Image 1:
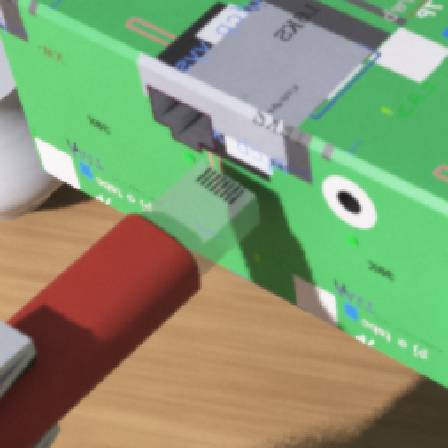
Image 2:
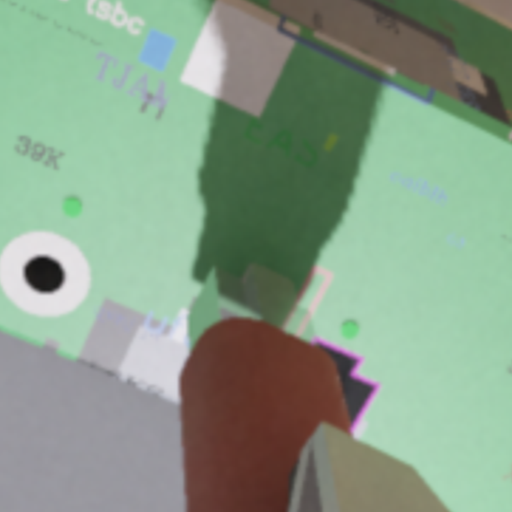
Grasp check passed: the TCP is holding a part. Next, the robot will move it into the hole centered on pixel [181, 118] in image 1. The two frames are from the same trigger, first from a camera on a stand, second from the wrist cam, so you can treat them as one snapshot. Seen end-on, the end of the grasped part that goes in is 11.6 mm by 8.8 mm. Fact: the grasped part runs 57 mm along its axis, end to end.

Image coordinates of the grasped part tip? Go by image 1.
(232, 190)
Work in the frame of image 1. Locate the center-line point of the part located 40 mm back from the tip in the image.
(49, 356)
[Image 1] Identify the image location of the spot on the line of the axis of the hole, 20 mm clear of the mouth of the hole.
(98, 196)
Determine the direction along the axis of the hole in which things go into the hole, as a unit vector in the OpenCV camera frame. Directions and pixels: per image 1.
[0.56, -0.68, 0.46]
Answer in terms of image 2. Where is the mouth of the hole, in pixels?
(315, 390)
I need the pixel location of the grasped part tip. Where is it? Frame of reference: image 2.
(247, 312)
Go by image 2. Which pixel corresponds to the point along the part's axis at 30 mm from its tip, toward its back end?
(270, 459)
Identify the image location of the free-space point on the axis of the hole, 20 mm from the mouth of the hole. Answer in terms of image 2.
(317, 486)
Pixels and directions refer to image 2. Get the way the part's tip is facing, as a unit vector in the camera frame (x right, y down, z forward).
[-0.09, -0.56, 0.82]
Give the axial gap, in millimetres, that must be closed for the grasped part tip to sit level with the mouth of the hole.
3.1 mm
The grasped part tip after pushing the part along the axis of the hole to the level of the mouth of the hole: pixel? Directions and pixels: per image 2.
(248, 299)
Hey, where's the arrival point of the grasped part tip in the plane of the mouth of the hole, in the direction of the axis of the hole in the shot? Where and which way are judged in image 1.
(244, 178)
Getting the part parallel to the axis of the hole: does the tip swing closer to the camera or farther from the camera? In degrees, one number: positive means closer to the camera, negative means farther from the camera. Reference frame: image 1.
-5
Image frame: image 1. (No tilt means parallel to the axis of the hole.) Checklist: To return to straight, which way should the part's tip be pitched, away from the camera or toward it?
The tip should be pitched 5° away from the camera.
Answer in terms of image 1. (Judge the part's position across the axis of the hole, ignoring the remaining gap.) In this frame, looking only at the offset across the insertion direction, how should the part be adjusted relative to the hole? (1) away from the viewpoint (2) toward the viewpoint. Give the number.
1
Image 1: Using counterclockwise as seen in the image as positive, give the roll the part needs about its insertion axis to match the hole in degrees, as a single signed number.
3
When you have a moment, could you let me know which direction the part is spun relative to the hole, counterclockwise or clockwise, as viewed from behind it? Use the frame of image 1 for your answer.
Clockwise
